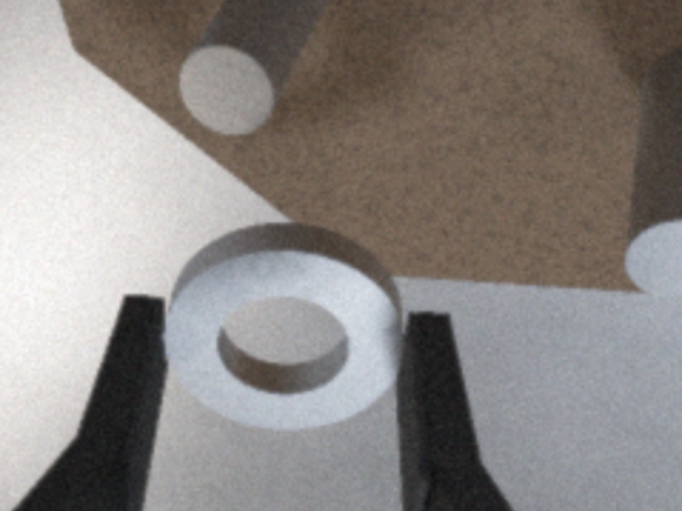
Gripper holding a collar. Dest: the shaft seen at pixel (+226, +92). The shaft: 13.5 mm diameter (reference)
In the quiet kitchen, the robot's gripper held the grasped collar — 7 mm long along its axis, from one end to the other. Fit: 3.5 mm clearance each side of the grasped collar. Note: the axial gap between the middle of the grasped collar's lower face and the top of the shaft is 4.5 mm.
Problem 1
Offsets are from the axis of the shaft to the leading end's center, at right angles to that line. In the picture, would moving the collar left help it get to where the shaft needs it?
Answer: Yes
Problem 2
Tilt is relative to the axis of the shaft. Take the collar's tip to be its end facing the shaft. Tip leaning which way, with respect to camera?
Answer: Away from the camera.
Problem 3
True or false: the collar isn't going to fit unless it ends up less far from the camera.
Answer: True
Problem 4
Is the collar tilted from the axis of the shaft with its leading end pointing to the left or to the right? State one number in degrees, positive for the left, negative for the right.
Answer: 11
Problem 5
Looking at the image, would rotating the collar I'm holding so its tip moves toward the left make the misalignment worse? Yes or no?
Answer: Yes
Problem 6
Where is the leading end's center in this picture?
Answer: [285, 316]
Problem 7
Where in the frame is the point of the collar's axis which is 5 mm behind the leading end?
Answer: [283, 337]
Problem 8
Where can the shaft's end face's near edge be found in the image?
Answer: [241, 52]
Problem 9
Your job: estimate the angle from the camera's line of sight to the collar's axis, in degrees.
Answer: 41
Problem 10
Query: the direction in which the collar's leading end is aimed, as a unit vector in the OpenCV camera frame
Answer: [0.07, -0.71, 0.70]
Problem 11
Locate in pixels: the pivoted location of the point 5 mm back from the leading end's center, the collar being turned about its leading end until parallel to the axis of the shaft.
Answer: [276, 338]
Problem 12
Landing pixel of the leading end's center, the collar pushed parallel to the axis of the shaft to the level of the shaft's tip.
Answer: [292, 298]
